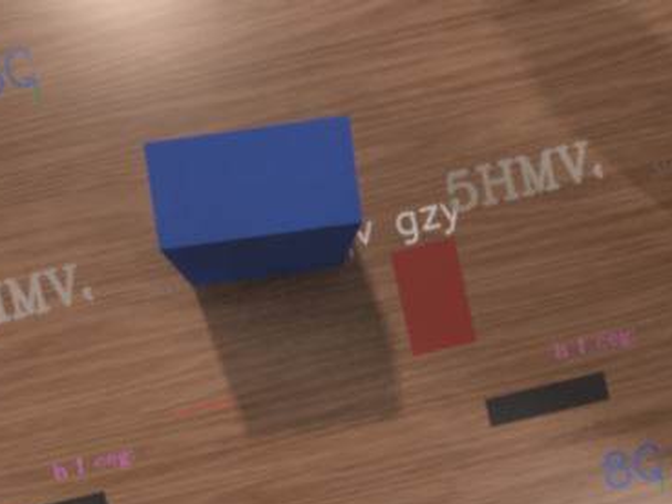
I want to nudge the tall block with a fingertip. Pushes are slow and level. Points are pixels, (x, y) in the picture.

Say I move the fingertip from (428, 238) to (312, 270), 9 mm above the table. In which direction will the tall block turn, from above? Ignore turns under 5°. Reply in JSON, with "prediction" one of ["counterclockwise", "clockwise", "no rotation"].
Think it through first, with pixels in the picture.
In the picture, it goes mostly left.
The center of mass is at (258, 214). Projected to the push's height, it's at (261, 233).
The push's line passes below the center of mass.
Pushing left, below the center of mass, turns it clockwise.
Answer: {"prediction": "clockwise"}
